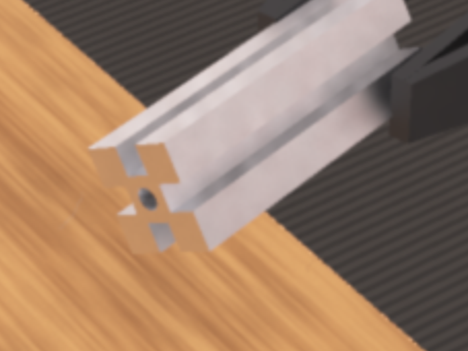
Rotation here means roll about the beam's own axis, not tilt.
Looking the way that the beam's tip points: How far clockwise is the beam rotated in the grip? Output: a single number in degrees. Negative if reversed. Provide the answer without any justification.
30
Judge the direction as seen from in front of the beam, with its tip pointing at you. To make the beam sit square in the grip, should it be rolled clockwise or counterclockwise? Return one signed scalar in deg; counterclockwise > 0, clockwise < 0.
-30
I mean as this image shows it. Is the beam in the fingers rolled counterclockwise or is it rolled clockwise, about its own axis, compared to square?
counterclockwise
